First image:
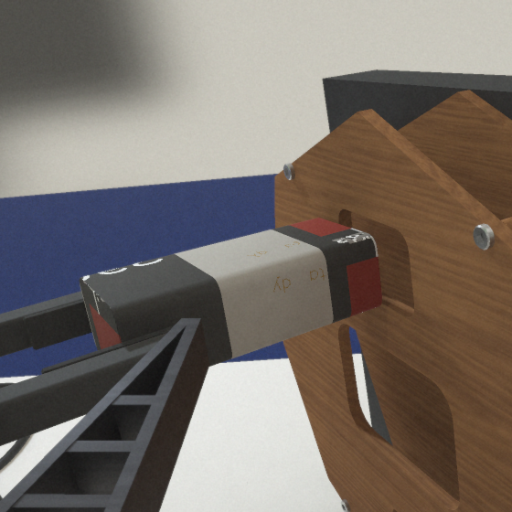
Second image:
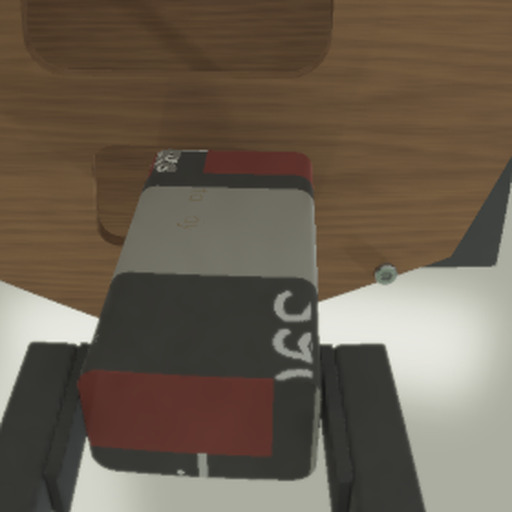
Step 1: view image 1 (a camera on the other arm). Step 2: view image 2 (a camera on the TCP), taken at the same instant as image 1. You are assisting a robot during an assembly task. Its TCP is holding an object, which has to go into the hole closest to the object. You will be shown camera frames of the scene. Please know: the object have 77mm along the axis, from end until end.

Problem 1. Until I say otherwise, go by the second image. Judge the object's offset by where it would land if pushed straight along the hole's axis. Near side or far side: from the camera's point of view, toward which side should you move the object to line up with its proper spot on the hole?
Far side
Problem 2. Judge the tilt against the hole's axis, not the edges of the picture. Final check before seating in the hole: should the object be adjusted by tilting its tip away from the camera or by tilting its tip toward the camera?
It should be adjusted by tilting its tip 2° away from the camera.
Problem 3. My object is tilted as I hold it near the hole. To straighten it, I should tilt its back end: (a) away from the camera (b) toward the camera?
b
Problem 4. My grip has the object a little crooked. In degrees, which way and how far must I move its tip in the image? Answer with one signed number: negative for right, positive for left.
3°
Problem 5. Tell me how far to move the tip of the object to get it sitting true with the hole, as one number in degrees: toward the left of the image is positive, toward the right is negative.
3°
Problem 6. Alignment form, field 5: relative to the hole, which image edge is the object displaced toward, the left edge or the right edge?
Right edge
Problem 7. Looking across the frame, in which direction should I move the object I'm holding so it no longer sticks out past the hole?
To the left.
